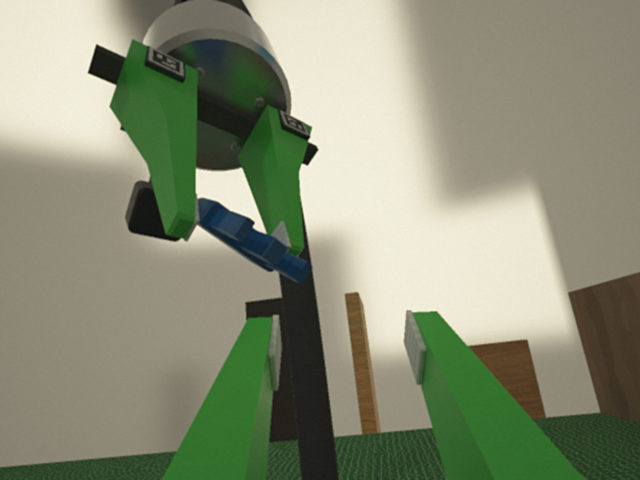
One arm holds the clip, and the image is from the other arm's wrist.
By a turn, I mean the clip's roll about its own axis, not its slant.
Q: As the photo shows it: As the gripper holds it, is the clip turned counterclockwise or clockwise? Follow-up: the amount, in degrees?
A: Clockwise, 19°
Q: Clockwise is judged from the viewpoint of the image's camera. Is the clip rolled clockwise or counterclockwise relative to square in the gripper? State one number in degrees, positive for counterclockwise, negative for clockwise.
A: -19
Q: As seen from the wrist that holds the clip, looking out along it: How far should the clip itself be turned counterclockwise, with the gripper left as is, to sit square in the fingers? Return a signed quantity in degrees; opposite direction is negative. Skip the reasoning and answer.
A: -19
